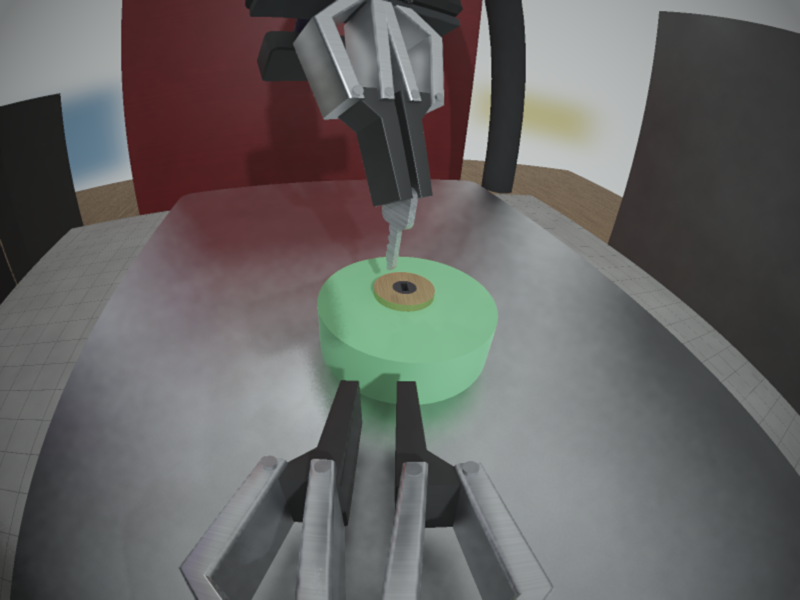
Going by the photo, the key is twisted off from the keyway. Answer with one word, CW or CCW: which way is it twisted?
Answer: CCW
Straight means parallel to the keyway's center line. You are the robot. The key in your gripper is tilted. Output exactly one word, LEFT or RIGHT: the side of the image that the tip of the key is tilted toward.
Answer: LEFT
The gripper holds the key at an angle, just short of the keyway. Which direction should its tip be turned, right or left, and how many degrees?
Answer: Right, 3 degrees
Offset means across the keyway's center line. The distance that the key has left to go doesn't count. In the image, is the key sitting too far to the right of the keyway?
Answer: No
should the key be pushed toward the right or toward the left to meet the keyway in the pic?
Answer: toward the right
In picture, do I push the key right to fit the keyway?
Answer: Yes
